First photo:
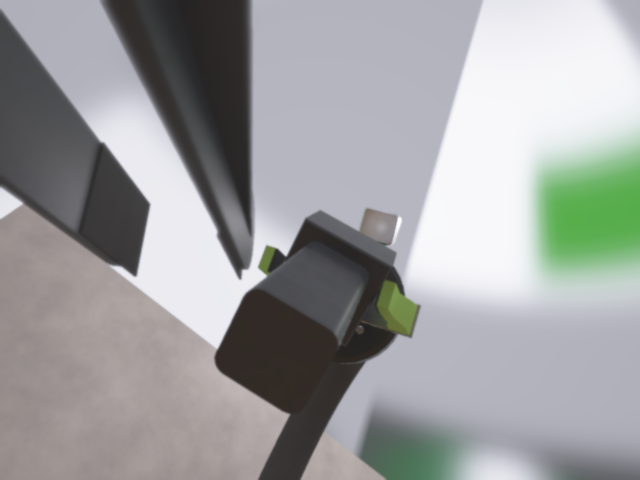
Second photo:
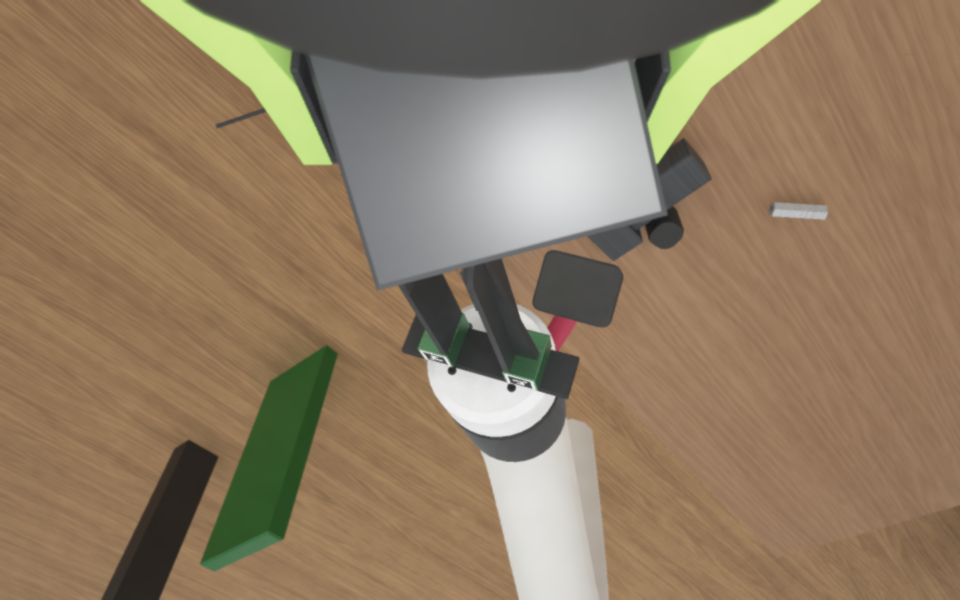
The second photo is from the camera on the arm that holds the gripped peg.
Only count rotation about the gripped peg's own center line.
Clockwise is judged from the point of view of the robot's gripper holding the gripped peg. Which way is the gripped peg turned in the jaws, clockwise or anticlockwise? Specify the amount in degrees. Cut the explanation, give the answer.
15.4 degrees anticlockwise
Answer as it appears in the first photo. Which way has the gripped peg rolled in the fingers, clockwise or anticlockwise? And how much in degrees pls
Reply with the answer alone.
15.4 degrees clockwise
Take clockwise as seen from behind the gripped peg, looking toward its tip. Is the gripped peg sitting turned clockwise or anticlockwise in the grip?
Anticlockwise
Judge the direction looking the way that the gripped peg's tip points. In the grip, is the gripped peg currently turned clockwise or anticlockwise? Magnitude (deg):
15.4 degrees anticlockwise
